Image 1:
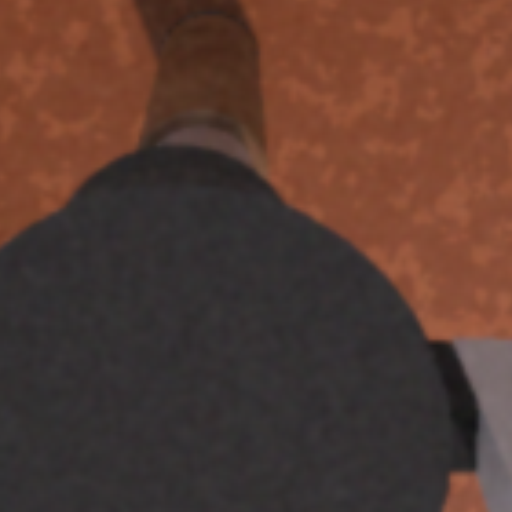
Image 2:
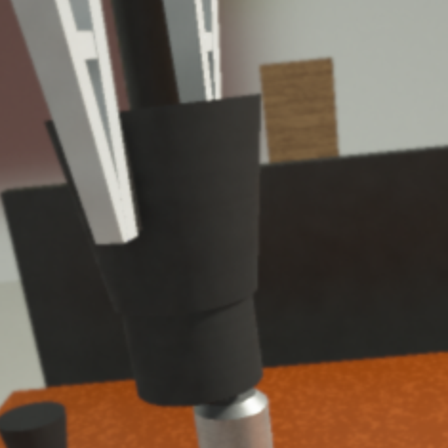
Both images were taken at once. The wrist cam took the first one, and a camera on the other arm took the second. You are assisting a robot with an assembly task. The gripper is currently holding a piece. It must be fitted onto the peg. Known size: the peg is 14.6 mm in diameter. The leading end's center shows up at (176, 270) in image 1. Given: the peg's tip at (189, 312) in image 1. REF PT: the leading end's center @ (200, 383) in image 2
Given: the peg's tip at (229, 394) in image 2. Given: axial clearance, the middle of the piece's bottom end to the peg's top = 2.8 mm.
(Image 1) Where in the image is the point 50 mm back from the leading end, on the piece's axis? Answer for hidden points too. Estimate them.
(177, 453)

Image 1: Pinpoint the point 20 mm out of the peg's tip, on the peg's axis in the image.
(183, 381)

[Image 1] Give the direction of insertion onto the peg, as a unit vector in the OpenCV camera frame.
[0.00, -0.20, 0.98]

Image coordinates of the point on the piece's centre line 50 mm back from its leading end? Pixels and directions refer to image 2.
(154, 109)

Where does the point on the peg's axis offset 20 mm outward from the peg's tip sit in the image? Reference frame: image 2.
(215, 295)

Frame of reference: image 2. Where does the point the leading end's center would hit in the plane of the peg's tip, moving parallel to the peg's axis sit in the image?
(202, 396)

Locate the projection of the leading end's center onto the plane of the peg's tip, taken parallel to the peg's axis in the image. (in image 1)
(177, 262)

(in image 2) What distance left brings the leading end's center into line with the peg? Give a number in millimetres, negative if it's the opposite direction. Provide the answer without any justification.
-5

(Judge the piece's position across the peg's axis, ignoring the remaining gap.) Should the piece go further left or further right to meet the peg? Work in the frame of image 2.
right

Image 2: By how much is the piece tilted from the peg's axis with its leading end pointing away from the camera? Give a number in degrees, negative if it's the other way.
-2

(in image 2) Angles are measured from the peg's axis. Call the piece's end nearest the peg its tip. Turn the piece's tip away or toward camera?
away

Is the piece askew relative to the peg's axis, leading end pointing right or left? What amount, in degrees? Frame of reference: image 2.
Right, 1 degree

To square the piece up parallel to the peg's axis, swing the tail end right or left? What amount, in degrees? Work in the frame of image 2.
Right, 1 degree
